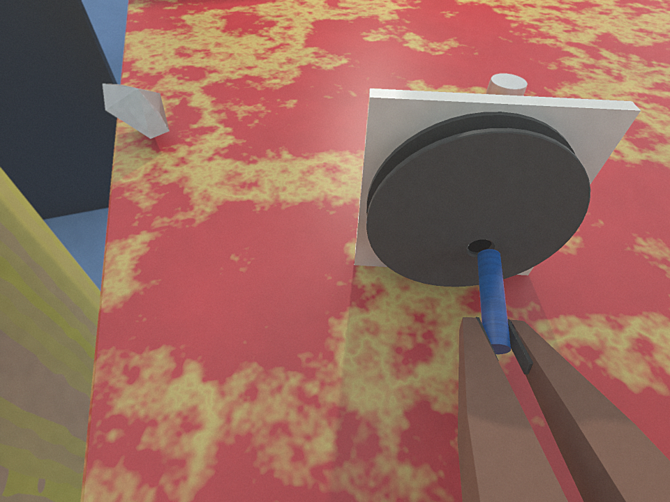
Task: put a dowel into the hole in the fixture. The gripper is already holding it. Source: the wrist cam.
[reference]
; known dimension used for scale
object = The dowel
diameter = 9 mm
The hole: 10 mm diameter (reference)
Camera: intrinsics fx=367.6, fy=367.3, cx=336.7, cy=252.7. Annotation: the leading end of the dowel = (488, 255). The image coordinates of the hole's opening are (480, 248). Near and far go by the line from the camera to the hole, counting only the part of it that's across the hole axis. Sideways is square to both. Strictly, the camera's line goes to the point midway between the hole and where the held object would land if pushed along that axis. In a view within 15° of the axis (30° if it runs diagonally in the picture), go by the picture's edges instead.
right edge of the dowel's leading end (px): (500, 254)
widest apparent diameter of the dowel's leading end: 23 px
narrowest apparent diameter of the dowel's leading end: 13 px
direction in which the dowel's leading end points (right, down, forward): [0.17, -0.80, 0.58]
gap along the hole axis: 4 mm
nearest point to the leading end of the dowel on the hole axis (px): (482, 255)
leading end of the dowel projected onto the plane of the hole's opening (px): (486, 248)

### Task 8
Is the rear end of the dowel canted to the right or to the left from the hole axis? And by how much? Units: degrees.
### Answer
left, 8°

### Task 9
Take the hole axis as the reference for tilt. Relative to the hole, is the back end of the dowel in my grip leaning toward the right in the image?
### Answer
No

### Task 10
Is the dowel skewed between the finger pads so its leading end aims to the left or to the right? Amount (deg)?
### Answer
right, 6°
